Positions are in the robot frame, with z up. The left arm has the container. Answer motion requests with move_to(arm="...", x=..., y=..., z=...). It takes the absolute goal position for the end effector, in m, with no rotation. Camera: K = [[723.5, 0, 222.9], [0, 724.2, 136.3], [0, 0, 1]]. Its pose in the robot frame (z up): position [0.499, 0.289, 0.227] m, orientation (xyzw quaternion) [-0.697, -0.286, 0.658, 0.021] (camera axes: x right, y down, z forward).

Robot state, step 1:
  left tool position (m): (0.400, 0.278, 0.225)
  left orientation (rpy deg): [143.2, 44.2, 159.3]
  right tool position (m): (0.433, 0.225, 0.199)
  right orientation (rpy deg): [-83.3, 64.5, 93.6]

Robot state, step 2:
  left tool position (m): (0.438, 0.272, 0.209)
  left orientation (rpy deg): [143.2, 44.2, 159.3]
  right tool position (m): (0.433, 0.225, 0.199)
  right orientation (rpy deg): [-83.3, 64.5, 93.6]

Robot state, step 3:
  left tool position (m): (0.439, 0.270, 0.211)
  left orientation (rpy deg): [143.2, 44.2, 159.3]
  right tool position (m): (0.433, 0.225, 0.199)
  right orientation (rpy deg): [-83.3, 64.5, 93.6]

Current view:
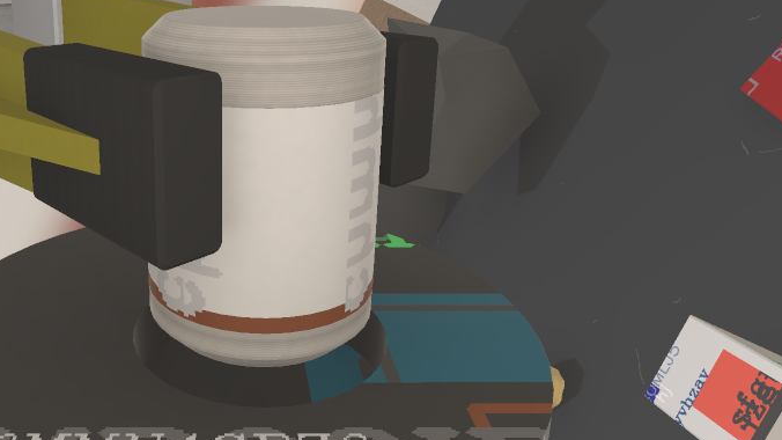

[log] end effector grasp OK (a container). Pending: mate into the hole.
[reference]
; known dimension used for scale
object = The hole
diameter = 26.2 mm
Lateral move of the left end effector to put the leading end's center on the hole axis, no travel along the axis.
move_to(arm="left", x=0.439, y=0.270, z=0.211)
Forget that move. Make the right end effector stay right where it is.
move_to(arm="right", x=0.433, y=0.225, z=0.199)
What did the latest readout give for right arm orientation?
[-83.3, 64.5, 93.6]
